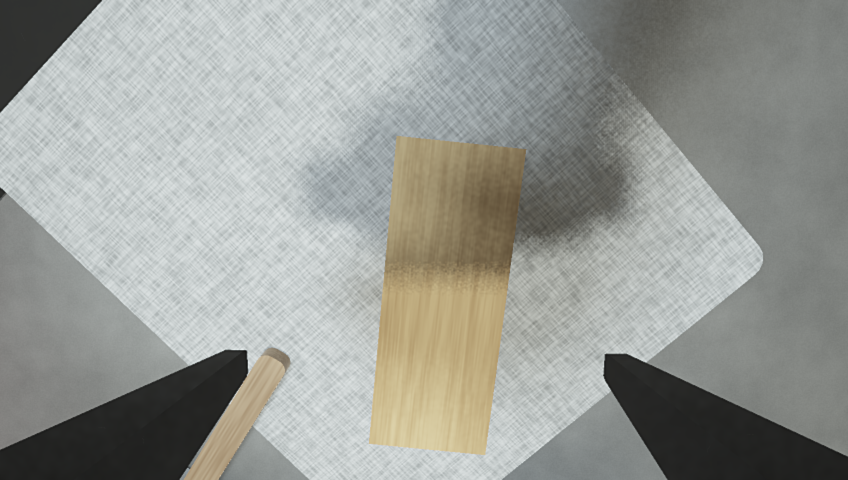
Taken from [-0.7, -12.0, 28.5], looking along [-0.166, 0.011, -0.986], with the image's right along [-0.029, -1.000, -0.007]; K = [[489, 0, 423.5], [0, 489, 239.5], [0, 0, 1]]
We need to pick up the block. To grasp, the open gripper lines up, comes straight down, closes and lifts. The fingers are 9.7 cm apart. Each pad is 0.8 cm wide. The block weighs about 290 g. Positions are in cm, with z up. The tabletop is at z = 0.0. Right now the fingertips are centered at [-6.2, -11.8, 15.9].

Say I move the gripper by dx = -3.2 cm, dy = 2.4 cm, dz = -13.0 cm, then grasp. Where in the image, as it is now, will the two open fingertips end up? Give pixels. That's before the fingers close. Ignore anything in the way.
[295, 320] and [473, 322]

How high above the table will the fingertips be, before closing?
2.9 cm

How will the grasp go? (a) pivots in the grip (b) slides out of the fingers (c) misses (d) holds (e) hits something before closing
e
